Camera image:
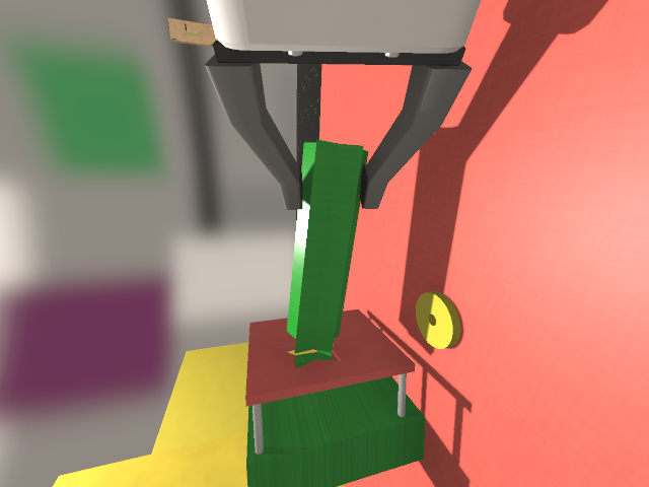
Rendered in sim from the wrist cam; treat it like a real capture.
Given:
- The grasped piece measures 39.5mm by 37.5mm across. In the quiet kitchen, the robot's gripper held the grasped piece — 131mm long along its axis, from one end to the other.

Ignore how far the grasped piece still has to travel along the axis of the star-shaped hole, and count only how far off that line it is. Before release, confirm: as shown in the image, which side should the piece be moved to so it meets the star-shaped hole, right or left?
Left

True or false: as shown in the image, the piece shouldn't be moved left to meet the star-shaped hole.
False

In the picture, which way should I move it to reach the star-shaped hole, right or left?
left

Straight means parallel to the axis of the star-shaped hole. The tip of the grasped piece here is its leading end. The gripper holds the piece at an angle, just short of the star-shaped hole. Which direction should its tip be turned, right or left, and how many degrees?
Right, 7.2 degrees

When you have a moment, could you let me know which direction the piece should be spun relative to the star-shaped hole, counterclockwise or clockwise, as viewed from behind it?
Counterclockwise

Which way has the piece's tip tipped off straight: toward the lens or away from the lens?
Away from the lens, by 8.3°.

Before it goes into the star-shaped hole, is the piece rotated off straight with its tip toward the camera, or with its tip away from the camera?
It's rotated with its tip away from the camera.

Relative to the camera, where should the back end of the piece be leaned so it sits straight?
Away from the camera

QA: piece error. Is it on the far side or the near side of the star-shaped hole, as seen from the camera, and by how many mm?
Near side, 4.9 mm

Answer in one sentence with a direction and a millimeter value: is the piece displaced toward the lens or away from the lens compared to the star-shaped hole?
It is displaced 4.9 mm toward the lens.
